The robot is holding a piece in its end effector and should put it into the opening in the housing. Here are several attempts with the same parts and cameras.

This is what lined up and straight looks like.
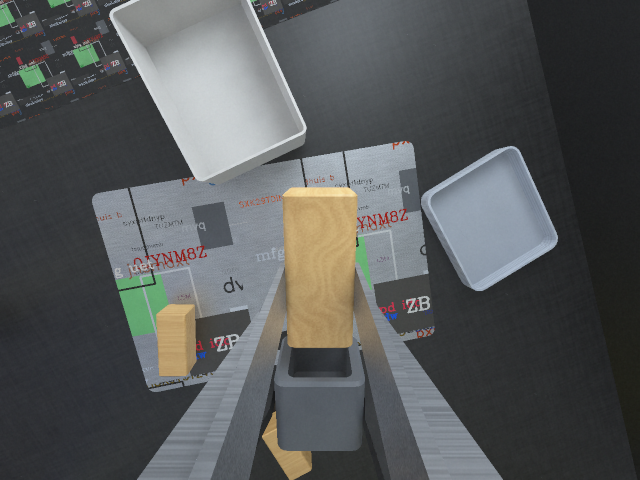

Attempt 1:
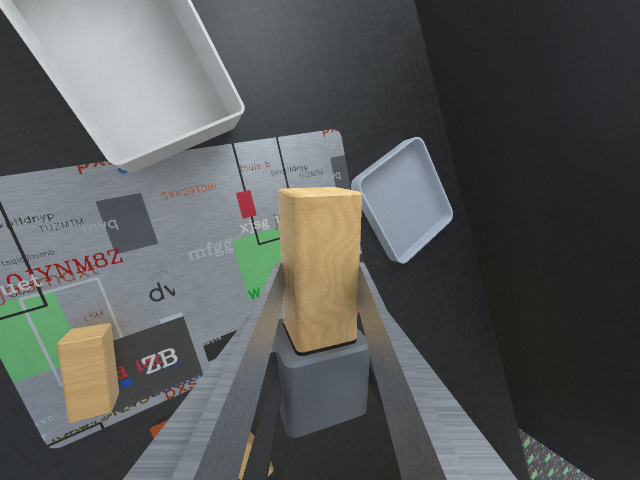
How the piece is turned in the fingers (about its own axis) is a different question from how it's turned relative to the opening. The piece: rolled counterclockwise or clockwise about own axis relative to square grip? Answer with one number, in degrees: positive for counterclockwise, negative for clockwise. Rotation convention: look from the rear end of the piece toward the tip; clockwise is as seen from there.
20.6
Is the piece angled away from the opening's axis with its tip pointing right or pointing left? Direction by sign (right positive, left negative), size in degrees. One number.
-0.1
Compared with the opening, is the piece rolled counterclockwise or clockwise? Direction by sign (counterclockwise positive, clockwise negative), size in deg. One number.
0.0
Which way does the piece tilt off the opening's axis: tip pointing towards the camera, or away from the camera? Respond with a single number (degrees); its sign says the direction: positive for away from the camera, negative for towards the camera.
-0.2
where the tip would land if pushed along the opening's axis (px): (318, 331)
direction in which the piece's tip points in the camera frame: [0.00, 0.96, 0.26]

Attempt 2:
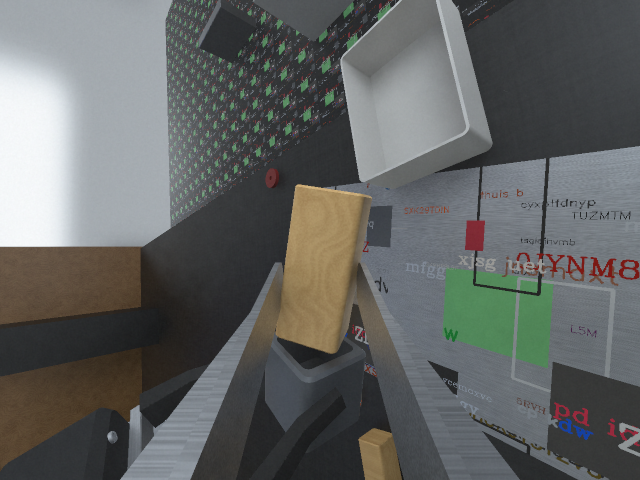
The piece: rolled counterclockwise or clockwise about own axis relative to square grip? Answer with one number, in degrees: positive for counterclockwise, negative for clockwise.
-17.2
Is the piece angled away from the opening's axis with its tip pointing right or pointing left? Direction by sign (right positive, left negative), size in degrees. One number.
-5.4
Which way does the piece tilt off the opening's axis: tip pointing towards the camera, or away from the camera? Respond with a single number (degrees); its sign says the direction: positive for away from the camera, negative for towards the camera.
-3.6
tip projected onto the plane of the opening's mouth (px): (312, 349)
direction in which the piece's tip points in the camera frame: [-0.15, 0.97, 0.17]

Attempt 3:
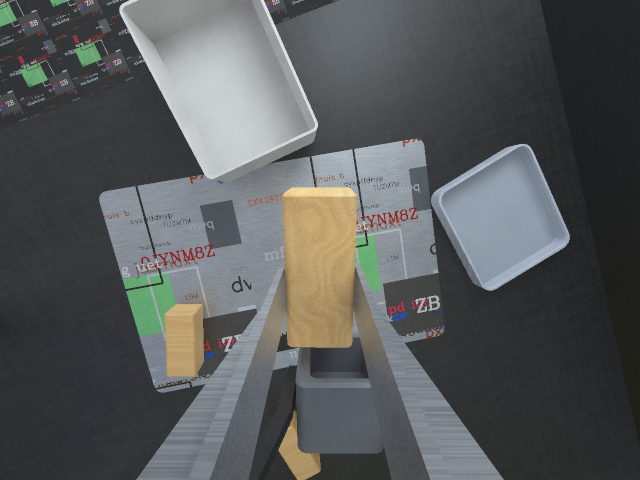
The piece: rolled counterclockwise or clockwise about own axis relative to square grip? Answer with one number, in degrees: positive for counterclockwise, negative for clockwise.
-1.0
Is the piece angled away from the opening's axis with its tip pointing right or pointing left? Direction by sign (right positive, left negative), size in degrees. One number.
0.0
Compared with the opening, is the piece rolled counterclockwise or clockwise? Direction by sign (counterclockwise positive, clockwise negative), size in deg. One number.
-1.0
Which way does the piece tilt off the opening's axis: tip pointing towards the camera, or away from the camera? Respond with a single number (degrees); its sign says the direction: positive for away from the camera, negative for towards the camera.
0.0
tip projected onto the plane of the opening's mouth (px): (320, 351)
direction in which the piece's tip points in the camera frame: [0.00, 0.96, 0.27]

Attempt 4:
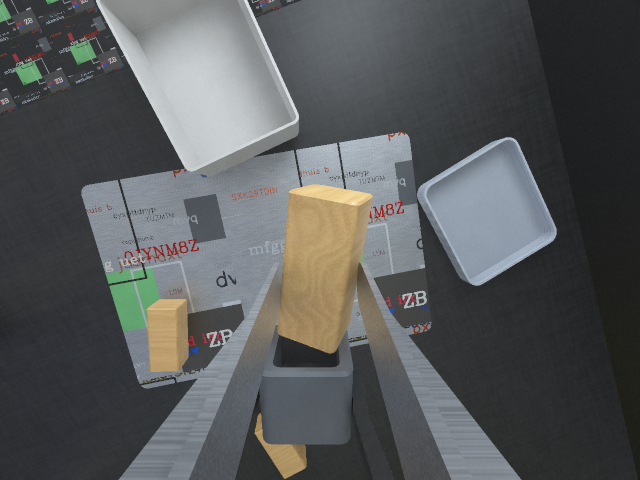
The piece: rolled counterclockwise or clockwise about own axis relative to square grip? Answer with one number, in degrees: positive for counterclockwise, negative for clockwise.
-21.3
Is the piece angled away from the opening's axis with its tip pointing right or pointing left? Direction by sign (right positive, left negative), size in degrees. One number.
-6.7
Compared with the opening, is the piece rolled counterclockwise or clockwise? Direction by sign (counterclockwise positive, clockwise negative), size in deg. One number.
-21.1
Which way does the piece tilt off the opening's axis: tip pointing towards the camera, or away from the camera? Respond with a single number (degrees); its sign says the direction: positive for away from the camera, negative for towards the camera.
3.9
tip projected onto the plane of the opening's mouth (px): (315, 338)
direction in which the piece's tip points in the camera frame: [-0.12, 0.94, 0.33]

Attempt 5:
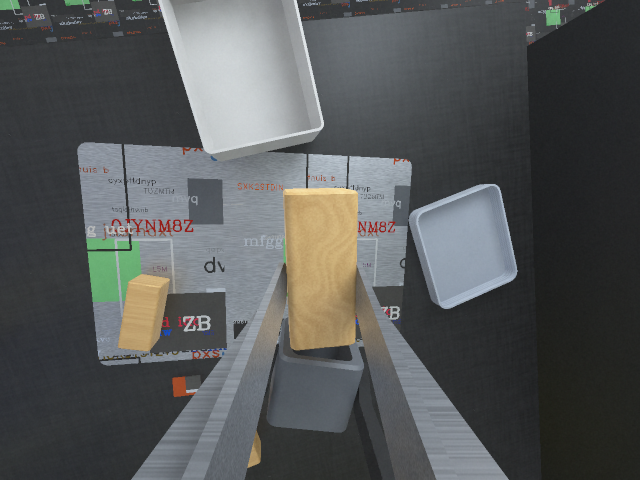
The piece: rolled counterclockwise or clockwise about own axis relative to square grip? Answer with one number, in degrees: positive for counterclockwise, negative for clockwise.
8.5
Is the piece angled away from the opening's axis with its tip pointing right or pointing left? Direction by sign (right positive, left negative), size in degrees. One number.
12.5
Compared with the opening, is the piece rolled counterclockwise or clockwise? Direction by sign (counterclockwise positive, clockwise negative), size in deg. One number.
3.9
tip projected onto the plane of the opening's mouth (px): (315, 348)
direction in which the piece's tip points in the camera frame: [0.01, 0.97, 0.23]

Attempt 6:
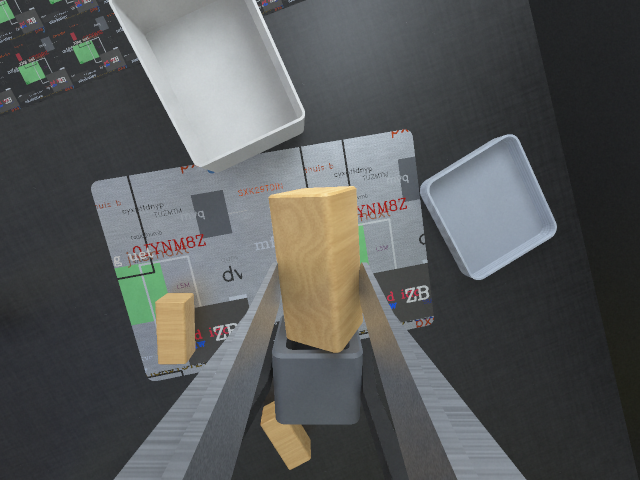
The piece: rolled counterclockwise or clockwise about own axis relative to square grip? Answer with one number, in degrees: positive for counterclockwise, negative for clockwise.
-29.9
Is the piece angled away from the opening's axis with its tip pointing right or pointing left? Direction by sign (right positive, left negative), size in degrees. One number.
4.8
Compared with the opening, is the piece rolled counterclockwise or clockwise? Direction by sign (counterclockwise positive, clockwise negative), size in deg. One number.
-29.8
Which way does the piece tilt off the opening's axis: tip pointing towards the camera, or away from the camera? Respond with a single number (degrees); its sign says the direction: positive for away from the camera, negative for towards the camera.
-0.6
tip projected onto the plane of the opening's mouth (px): (325, 335)
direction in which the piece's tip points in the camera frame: [0.08, 0.96, 0.26]
